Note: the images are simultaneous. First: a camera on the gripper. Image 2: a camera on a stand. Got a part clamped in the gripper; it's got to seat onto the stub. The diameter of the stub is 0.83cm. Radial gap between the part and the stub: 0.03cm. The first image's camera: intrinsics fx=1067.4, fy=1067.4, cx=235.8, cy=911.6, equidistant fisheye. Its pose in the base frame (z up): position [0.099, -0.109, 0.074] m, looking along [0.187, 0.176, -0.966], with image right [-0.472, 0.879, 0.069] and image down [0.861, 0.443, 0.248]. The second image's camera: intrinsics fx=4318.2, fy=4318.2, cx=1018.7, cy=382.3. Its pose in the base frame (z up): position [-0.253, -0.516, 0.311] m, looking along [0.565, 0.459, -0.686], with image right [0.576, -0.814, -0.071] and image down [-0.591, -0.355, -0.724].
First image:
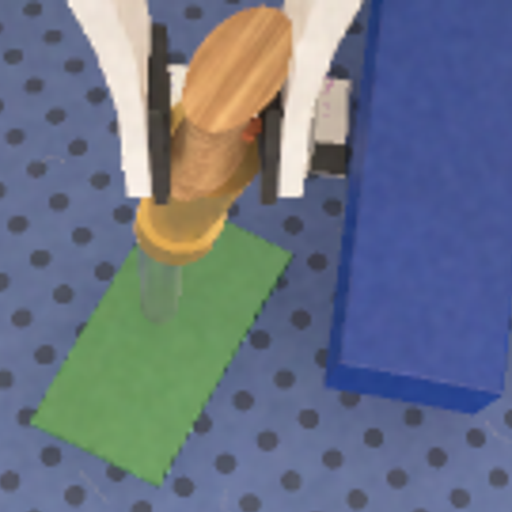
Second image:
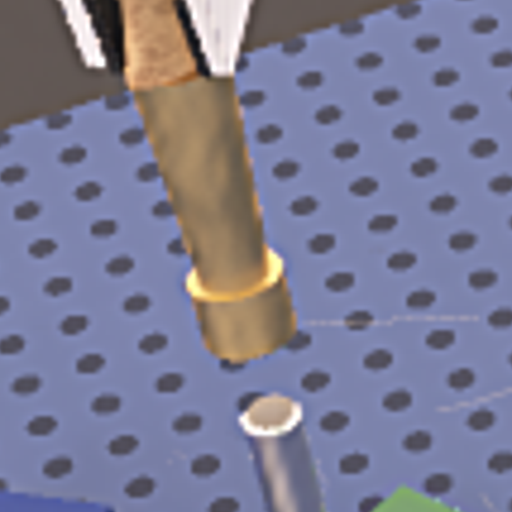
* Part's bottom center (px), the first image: (176, 228)
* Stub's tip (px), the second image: (270, 412)
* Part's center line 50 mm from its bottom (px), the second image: (169, 32)
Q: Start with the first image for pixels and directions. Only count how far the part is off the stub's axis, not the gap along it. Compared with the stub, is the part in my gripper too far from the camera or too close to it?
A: It's too close to the camera.
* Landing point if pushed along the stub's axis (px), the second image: (263, 380)
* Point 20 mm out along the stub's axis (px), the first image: (160, 167)
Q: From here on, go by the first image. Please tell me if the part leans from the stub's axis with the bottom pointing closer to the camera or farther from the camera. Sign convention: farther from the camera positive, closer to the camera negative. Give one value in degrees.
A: 8
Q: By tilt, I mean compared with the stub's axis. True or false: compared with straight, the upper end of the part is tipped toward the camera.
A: True
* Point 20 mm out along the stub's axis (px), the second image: (243, 309)
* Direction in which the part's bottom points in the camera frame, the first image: [-0.14, -0.38, 0.91]
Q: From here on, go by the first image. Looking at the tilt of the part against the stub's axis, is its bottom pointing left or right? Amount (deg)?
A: Left, 4°
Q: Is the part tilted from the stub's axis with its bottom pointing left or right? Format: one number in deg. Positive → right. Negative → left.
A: -4
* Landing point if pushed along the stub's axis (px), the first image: (175, 246)
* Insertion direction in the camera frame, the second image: [0.07, 0.72, 0.69]
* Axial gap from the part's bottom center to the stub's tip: 9.1 mm
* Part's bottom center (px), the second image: (251, 334)
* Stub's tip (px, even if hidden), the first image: (160, 214)
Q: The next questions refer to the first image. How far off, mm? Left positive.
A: -2.8 mm
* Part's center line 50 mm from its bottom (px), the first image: (212, 135)
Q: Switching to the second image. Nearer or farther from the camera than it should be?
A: farther
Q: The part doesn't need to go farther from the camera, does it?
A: No, it doesn't.
